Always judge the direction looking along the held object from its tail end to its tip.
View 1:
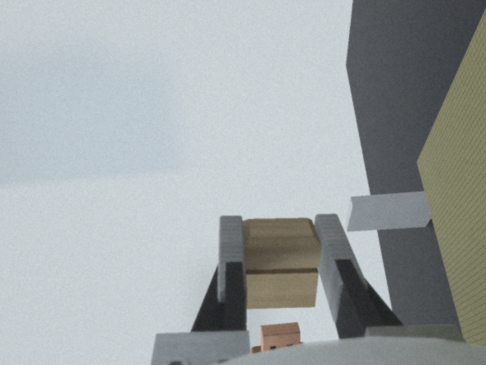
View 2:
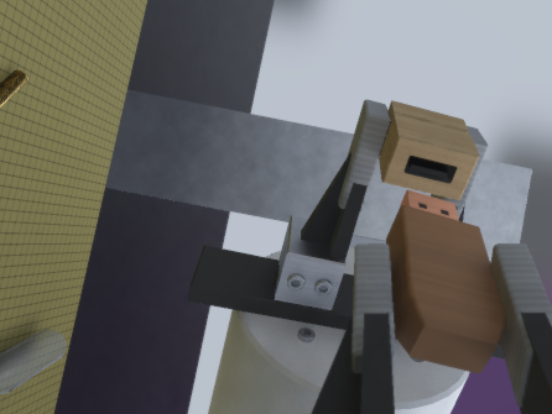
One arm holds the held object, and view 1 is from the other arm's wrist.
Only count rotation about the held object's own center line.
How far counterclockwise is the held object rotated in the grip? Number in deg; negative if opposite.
-19

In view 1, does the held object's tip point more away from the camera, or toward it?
Toward
